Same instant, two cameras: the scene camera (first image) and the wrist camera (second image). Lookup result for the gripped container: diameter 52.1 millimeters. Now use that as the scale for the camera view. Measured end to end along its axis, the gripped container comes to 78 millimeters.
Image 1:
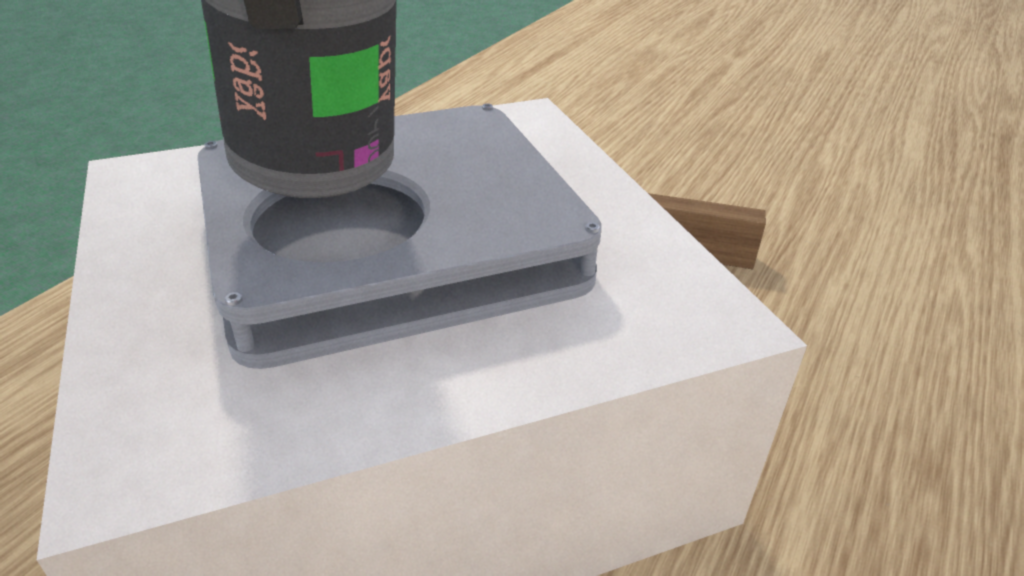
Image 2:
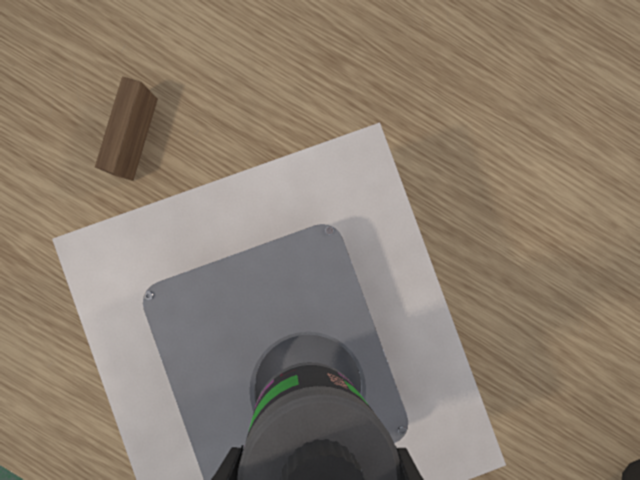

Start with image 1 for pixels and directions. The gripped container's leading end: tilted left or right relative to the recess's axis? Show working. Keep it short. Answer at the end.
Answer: Leading end at (312, 154)
30 mm back along its center line: (306, 67)
If it were straight, that would be at (297, 63)
The difference has a component of 7.8 px right
At about 3.47 px/mm, that's 7.8 / 3.47 = 2.2 mm
Its tail end leans asin(2.2 / 30) = 4° that way, so its leading end points left
So: left

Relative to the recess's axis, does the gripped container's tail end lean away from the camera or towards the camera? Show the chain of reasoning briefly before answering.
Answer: If it were straight, the gripped container would be seen about 64° from end-on
It's seen about 58° from end-on
Its tail end leans 64 - 58 = 6° towards the camera, so its leading end points away from the camera
So: towards

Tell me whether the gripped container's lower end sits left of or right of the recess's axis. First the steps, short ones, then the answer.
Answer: Leading end at (312, 154), recess at (338, 209)
Gap along the axis ≈ 20.8 mm
Pushed straight in, it lands at (321, 210)
Its miss has a component of 17.3 px left
Scale that way ≈ 3.01 px/mm
Offset = 17.3 / 3.01 = 5.7 mm
So: left
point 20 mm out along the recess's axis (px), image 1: (330, 156)
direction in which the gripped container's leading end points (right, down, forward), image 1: [-0.12, 0.74, 0.67]
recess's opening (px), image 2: (307, 390)
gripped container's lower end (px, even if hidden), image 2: (308, 417)
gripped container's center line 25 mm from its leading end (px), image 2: (312, 435)
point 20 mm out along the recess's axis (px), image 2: (307, 404)
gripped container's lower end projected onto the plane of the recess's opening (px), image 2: (309, 401)

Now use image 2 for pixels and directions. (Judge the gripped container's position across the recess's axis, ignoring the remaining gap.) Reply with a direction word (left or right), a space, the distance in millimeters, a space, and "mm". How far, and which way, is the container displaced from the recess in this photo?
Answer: right 1.0 mm

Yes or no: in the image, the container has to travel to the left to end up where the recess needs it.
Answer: Yes

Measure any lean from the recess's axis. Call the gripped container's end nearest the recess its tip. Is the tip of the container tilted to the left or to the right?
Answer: The tip is tilted to the left.

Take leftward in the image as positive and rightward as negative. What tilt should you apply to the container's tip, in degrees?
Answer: -4°
